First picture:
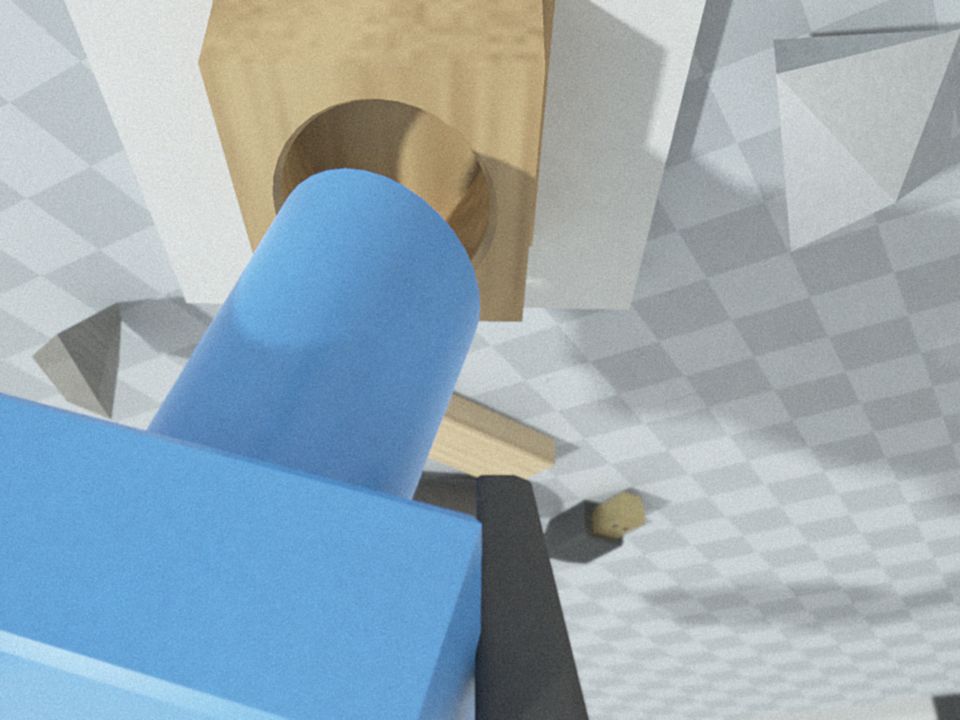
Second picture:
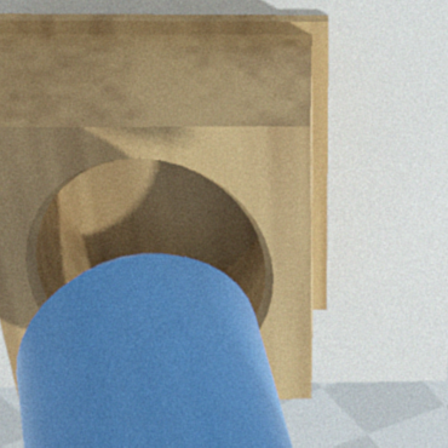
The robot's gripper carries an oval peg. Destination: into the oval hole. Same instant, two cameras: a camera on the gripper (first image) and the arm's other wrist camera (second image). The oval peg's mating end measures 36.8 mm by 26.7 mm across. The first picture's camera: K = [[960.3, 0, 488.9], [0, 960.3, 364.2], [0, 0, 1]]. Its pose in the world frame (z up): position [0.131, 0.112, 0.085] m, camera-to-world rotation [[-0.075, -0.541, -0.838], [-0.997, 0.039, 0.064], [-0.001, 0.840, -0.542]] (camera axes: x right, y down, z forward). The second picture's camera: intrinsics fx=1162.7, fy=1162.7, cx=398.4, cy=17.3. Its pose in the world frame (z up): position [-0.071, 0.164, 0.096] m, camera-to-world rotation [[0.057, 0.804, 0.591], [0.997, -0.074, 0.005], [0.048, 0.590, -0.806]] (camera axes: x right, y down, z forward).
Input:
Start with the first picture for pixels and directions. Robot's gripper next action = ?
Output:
Tilt the oval peg's rear end 17° right and 3° to the far side, pivoting on its tip. Then push it straight in.
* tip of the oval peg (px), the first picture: (381, 276)
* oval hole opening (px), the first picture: (386, 213)
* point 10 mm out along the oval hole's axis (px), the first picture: (381, 273)
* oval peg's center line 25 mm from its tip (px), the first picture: (304, 435)
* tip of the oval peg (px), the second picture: (140, 350)
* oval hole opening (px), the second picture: (151, 277)
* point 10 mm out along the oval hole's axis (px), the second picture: (140, 345)
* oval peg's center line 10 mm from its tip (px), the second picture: (155, 427)
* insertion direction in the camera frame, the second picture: [-0.05, -0.59, 0.81]
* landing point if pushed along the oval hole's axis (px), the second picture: (151, 278)
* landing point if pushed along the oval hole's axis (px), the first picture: (386, 213)
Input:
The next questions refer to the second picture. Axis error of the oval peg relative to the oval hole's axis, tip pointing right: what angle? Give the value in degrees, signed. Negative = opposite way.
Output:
-17
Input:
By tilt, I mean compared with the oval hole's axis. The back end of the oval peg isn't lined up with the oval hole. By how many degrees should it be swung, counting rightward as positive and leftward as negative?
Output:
-17°
